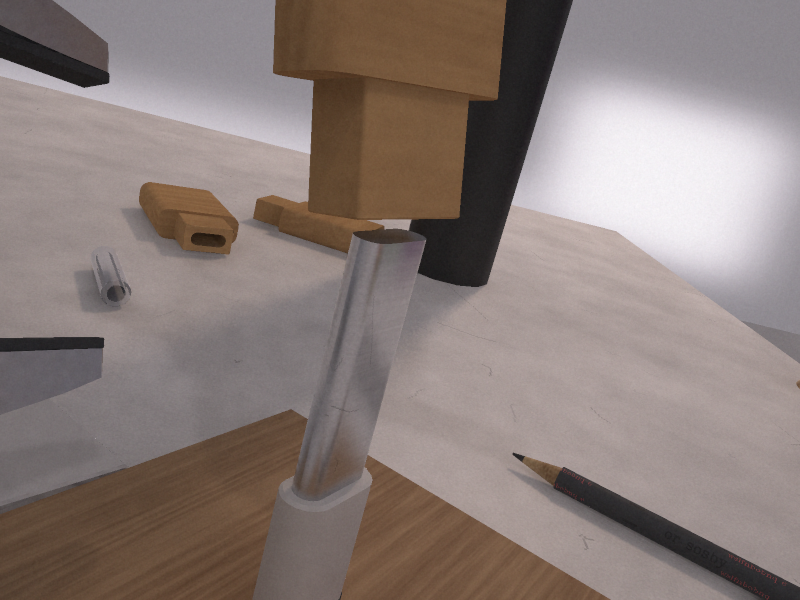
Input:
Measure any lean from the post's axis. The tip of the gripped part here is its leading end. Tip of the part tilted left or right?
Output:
Right
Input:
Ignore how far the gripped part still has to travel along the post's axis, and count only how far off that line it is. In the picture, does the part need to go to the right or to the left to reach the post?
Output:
It needs to go to the right.
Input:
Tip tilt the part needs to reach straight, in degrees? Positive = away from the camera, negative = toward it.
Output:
+7°
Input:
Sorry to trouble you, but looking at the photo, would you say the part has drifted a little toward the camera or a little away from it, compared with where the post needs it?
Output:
away
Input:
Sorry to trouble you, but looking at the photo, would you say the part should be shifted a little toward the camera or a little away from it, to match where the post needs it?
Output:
toward
